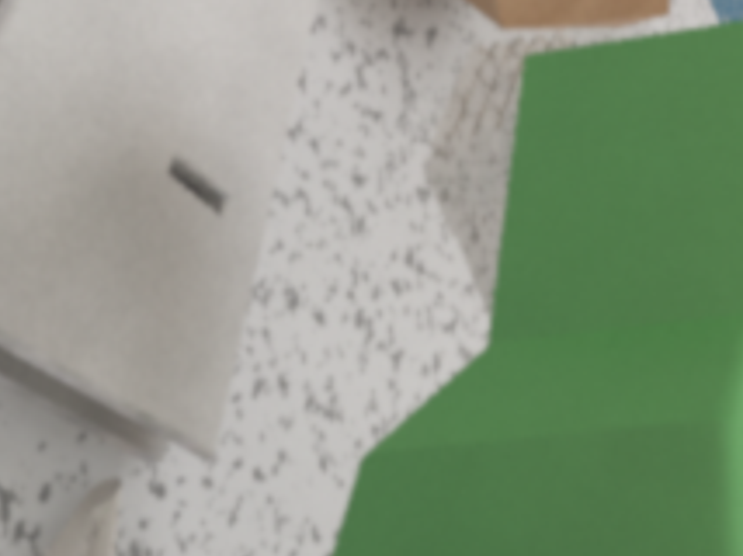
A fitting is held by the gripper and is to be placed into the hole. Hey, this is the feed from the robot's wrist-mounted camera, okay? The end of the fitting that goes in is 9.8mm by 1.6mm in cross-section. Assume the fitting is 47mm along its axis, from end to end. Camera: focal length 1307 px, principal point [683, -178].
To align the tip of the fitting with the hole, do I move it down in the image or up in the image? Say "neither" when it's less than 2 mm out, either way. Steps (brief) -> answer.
Tip at [438, 195], hole at [200, 185]
Gap along the axis ≈ 25.6 mm
Pushed straight in, it lands at [219, 225]
Its miss has a component of 42.6 px down in the image
Scale that way ≈ 9.64 px/mm
Offset = 42.6 / 9.64 = 4.4 mm
Final answer: Up
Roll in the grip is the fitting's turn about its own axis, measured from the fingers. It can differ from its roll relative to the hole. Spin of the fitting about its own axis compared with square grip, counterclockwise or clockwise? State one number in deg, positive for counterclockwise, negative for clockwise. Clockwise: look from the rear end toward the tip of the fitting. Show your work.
Across its tip, its midline runs from [423, 160] to [452, 230]
Square in the fingers, that would run from [419, 175] to [456, 215]
So it's rolled about 24° clockwise
Final answer: -24
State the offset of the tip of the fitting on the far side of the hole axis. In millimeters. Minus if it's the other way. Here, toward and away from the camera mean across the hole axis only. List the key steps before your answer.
Tip at [438, 195], hole at [200, 185]
Gap along the axis ≈ 25.6 mm
Pushed straight in, it lands at [219, 225]
Its miss has a component of 17.0 px away from the camera
Scale that way ≈ 5.51 px/mm
Offset = 17.0 / 5.51 = 3.1 mm
Final answer: +3.1
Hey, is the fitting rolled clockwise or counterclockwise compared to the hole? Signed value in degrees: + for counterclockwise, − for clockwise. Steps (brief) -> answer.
Across its tip, its midline runs from [423, 160] to [452, 230]
Matched to the hole, that would run from [419, 175] to [456, 215]
So it's rolled about 24° clockwise
Final answer: -24
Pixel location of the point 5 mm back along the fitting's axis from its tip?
[483, 189]
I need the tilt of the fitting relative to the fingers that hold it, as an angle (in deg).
90°
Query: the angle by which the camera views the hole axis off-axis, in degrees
56°
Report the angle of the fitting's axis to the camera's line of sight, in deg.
66°
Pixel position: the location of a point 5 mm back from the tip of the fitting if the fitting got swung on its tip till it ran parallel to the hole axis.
[483, 189]
